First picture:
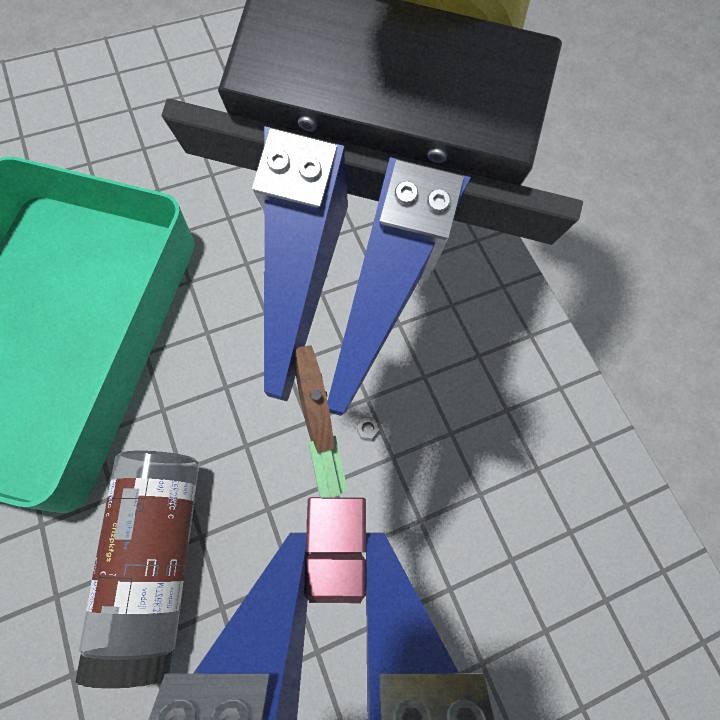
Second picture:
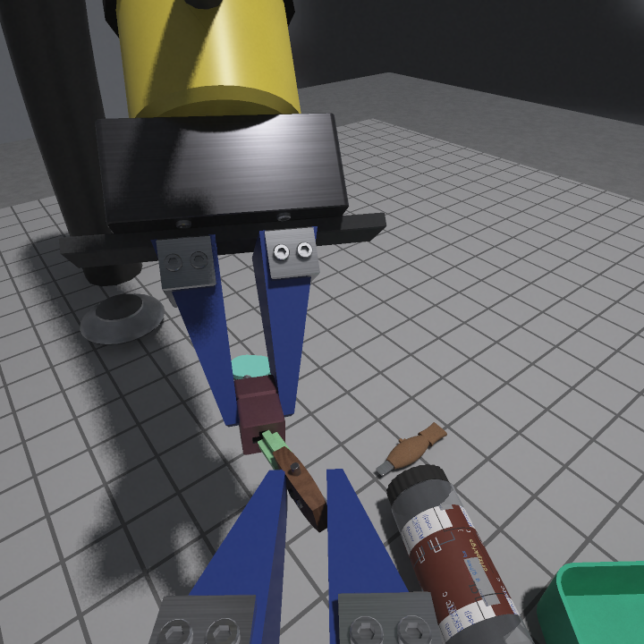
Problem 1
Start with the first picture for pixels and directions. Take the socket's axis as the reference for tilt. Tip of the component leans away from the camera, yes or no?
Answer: Yes
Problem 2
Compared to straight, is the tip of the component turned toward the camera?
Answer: No
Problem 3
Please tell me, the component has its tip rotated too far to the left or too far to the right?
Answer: Too far to the right.
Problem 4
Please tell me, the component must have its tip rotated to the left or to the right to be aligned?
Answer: To the left.
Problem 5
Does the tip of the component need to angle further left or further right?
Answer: Further left
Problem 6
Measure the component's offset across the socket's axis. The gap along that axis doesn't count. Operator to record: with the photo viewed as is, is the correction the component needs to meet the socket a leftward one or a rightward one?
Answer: Rightward
